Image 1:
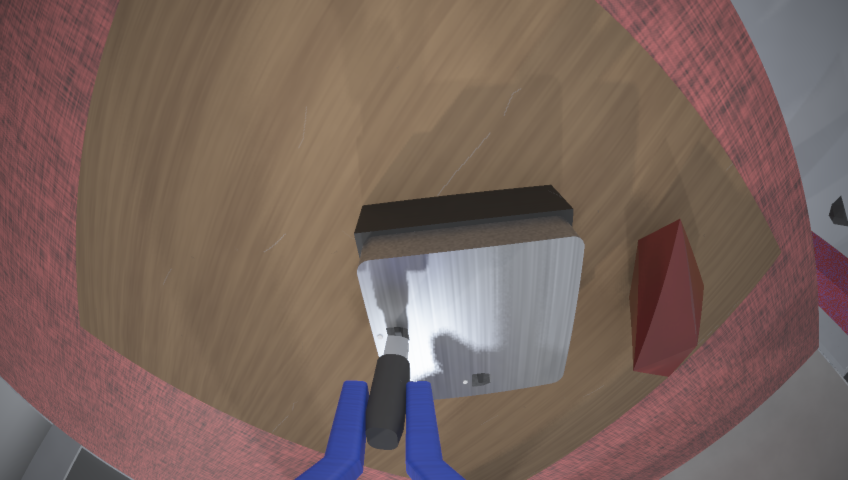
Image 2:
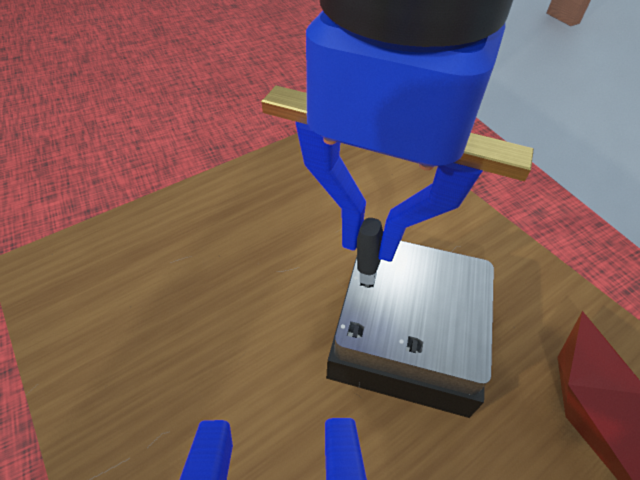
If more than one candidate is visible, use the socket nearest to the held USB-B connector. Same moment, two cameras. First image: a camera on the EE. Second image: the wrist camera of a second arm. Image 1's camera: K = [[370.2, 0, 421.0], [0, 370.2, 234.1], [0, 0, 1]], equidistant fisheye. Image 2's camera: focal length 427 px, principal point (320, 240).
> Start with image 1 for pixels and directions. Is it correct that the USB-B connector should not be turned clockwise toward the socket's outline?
Yes

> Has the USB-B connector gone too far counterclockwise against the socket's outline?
No

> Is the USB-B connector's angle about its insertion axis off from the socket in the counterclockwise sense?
No.

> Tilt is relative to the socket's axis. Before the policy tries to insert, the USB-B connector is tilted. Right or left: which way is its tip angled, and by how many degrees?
Right, 5 degrees

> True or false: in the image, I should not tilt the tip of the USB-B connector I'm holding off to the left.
False

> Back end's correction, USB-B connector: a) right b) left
a
